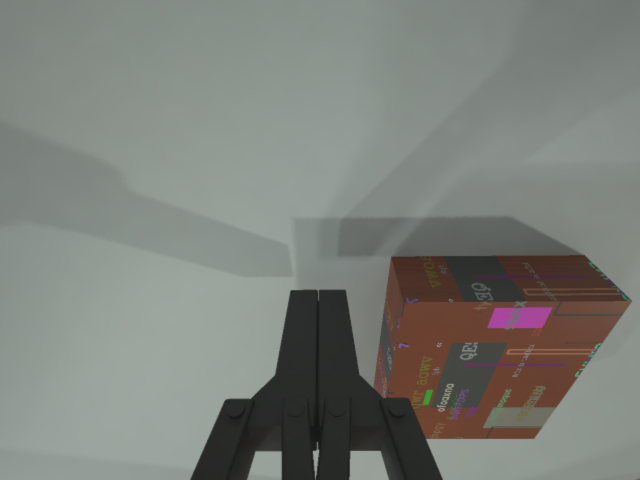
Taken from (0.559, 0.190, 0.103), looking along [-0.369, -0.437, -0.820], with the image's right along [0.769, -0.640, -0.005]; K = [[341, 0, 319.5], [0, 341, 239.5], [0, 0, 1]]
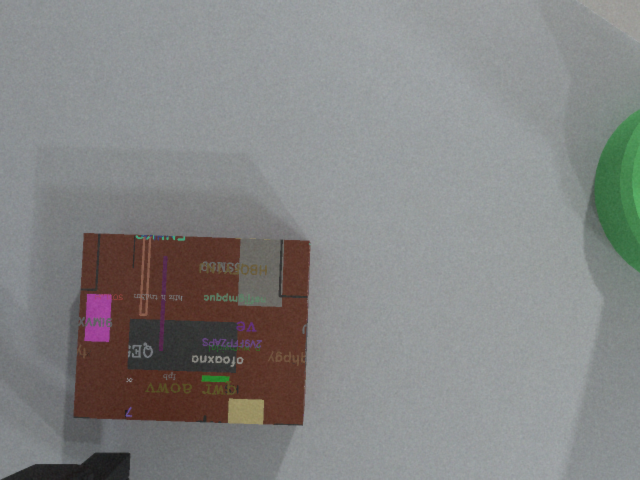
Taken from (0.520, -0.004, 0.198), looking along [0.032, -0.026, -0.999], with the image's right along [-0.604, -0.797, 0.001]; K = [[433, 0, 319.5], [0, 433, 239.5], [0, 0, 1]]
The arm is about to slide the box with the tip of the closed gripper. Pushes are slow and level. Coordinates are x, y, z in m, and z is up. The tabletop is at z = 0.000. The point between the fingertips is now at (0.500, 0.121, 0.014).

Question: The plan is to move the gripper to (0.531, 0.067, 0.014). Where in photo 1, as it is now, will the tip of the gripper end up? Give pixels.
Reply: (462, 341)

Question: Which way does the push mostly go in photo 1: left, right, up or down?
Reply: right

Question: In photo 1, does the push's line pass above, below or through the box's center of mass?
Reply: Above it

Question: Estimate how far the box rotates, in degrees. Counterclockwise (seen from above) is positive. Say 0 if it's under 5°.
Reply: -11
